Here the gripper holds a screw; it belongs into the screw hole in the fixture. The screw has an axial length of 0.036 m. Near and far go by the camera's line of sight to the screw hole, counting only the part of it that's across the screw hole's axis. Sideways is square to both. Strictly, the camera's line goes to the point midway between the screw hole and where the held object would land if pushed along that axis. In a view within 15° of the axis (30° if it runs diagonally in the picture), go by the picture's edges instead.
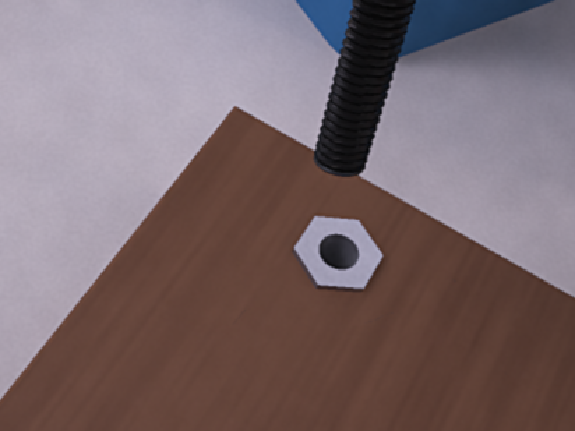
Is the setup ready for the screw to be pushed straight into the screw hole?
Not yet. Swing the screw's back end 9° right and 19° to the near side, pivoting on its tip. Move the screw 4.5 mm right and 14.1 mm to the far side. Then push it straight in.
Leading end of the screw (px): (338, 163)
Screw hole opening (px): (338, 251)
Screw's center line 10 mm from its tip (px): (367, 59)
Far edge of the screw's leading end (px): (346, 152)
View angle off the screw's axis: 61°
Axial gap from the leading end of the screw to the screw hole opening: 32.4 mm
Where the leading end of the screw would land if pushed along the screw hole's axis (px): (267, 316)
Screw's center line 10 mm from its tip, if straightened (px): (374, 87)
